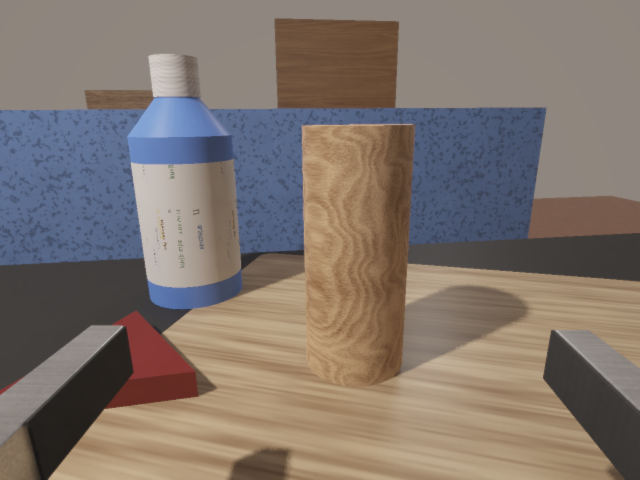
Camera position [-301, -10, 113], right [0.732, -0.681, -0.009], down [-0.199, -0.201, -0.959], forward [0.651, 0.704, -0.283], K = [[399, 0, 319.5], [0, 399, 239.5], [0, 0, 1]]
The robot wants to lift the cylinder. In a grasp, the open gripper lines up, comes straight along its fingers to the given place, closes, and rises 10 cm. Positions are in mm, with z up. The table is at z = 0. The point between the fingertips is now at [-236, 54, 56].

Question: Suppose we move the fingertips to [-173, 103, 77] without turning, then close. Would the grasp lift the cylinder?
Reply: Yes.

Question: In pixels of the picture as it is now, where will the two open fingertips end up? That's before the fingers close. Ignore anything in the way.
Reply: [234, 209] and [484, 209]

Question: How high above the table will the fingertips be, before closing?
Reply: 77 mm

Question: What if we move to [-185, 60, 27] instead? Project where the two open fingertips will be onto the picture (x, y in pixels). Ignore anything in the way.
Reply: [277, 359] and [569, 363]

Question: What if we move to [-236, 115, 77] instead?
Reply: [63, 231] and [367, 231]

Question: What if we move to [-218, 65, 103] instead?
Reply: [159, 162] and [553, 159]

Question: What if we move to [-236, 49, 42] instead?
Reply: [145, 405] and [561, 412]

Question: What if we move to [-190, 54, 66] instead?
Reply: [269, 269] and [603, 271]

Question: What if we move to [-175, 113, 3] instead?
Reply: [230, 351] and [446, 353]

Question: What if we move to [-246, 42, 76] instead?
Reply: [89, 307] and [608, 311]

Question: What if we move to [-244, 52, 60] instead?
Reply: [95, 349] and [545, 354]
